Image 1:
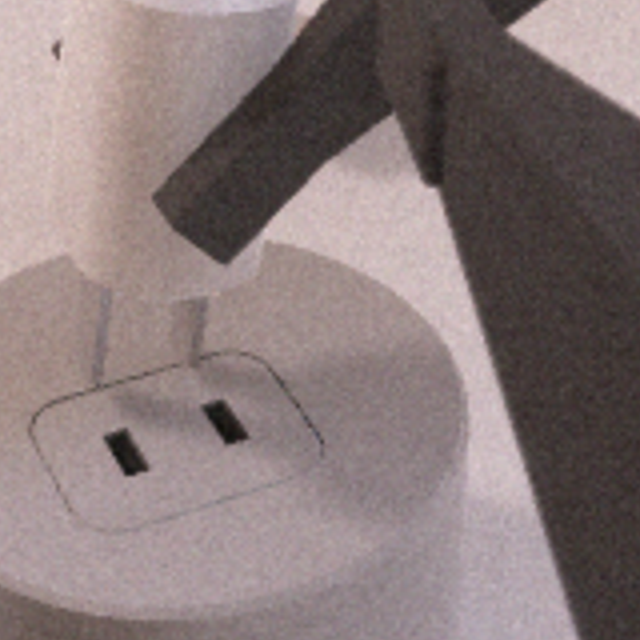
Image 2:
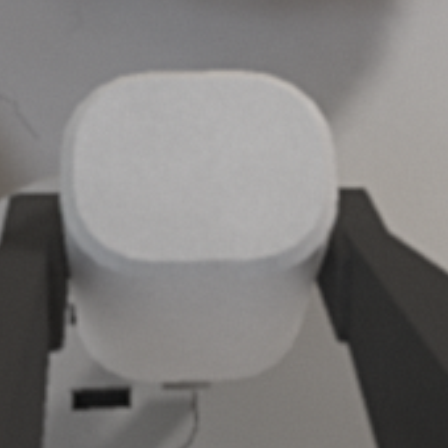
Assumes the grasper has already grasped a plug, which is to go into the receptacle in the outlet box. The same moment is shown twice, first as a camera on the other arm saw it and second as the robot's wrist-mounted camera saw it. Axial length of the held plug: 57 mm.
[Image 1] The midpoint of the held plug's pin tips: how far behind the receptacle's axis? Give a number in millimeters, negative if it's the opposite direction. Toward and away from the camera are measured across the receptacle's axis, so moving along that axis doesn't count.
10.5
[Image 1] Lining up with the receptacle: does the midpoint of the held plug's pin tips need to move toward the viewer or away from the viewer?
Toward
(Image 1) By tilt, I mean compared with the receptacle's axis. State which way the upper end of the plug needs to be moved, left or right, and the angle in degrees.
Left, 8 degrees
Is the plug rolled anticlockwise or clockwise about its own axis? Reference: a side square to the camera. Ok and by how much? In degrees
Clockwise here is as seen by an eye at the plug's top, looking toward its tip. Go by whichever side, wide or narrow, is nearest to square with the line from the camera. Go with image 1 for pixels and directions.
25° anticlockwise
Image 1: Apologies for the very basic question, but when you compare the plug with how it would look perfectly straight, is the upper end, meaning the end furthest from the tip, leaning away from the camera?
Yes
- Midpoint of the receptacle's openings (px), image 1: (176, 437)
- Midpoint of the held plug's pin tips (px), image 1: (136, 364)
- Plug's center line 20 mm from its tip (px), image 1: (153, 226)
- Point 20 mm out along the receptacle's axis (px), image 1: (171, 301)
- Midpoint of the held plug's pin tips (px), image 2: (184, 339)
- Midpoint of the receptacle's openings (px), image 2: (100, 355)
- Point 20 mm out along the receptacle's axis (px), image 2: (96, 285)
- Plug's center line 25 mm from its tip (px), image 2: (190, 275)
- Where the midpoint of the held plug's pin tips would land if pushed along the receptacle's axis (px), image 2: (183, 347)
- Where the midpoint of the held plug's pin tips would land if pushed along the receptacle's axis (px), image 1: (136, 381)
